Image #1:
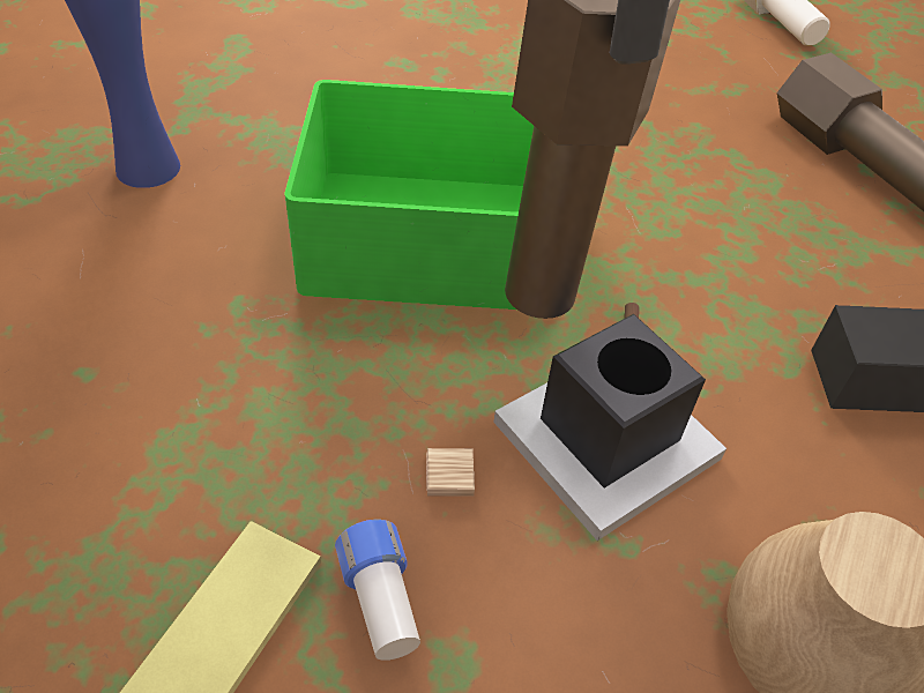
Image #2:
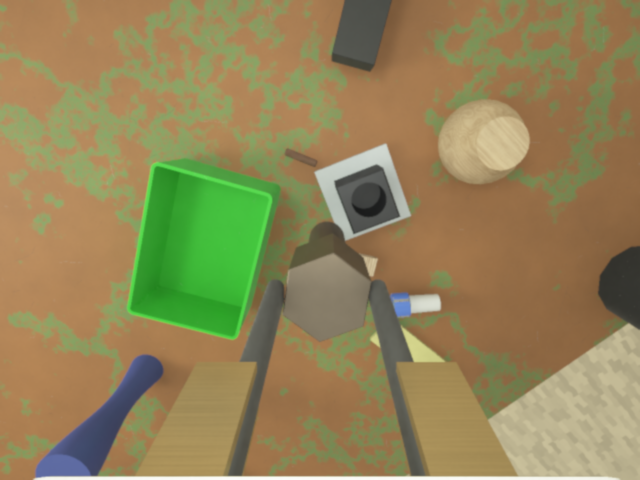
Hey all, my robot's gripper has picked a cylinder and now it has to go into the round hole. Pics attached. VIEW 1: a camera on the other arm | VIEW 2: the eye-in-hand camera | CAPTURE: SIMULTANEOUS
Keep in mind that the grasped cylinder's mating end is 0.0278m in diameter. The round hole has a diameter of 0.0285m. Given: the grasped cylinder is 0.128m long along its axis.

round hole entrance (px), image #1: (634, 365)
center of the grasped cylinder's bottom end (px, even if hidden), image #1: (539, 296)
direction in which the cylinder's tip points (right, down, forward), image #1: [-0.09, 0.66, 0.74]
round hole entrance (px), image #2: (368, 200)
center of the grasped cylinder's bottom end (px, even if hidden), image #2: (326, 238)
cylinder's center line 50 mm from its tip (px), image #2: (326, 254)
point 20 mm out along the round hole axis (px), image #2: (371, 204)
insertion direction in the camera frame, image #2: [0.00, -0.24, 0.97]
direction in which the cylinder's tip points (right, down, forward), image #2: [0.00, -0.21, 0.98]
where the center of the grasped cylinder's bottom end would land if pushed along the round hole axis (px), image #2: (326, 235)
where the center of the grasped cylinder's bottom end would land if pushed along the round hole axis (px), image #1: (536, 313)
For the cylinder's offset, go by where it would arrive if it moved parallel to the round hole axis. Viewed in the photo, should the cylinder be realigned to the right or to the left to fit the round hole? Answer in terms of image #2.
Right
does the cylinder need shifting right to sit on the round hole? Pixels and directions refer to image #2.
yes
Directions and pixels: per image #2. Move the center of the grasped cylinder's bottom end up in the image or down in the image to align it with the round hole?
up
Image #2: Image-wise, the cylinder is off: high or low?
Low
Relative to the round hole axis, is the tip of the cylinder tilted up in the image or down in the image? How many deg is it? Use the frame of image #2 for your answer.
down, 2 deg
